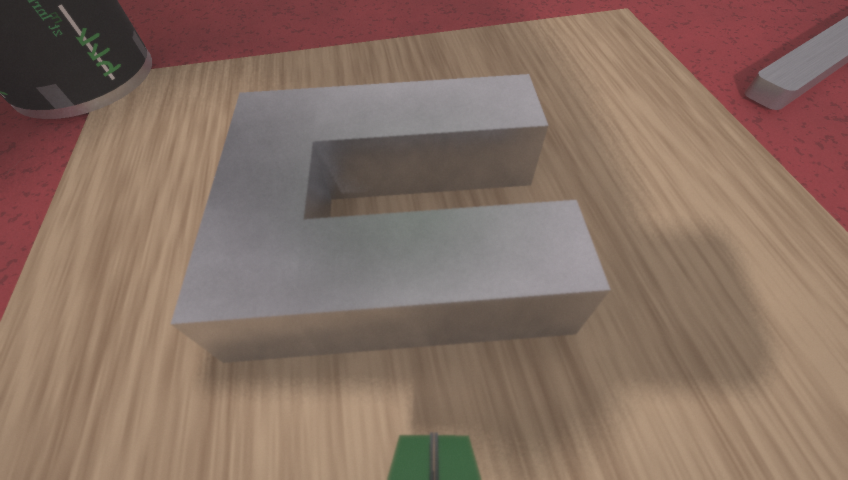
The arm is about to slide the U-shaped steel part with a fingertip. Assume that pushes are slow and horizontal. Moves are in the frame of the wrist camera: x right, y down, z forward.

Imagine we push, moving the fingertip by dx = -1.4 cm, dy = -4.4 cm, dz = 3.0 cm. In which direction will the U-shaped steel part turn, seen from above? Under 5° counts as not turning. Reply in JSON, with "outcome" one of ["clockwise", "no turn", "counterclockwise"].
{"outcome": "no turn"}
